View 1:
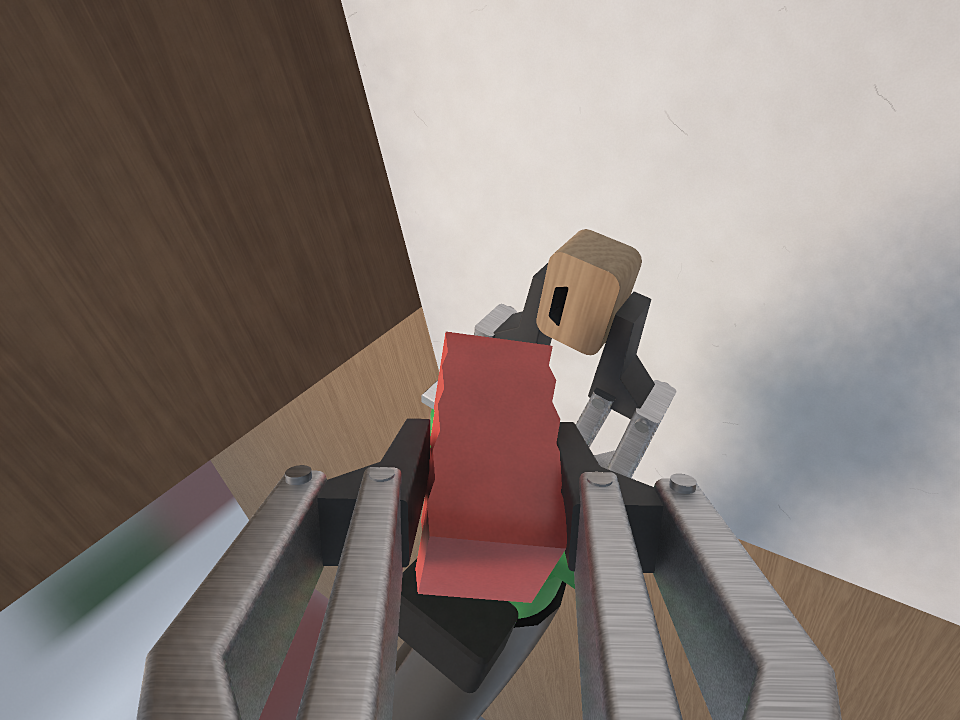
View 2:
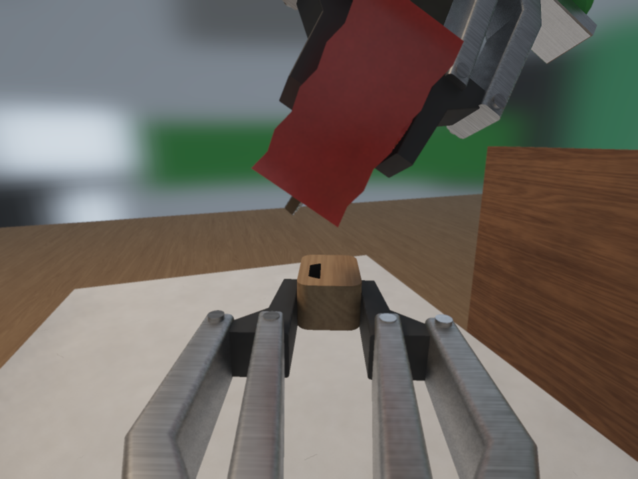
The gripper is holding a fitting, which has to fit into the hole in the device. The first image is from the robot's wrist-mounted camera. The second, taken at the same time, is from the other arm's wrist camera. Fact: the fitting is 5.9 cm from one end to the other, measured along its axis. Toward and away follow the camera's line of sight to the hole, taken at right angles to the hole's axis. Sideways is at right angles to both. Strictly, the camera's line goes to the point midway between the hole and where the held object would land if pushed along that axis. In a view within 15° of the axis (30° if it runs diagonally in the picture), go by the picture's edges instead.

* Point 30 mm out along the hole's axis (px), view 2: (315, 185)
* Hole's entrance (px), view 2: (314, 270)
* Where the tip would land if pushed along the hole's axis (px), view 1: (532, 318)
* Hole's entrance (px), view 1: (557, 304)
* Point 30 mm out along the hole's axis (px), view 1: (502, 361)
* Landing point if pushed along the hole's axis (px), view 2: (292, 280)
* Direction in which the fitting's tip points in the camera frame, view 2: [-0.56, 0.79, 0.25]
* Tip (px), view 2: (292, 208)
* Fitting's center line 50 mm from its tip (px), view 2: (389, 59)

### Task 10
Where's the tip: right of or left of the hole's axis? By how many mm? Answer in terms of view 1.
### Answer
Left, 2.4 mm

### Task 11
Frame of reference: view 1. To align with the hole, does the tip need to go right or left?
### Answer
Right

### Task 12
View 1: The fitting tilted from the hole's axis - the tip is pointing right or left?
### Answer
Left

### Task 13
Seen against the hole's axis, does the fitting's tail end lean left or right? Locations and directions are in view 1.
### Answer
Right

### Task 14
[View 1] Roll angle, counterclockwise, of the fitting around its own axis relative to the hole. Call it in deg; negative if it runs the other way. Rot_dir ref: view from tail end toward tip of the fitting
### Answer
-5
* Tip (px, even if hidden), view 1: (489, 361)

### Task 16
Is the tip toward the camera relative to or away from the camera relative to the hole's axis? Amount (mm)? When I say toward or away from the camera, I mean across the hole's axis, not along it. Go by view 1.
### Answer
Away, 11.2 mm
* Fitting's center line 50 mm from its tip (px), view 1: (486, 530)

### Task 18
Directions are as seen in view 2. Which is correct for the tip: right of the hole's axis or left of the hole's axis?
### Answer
Left
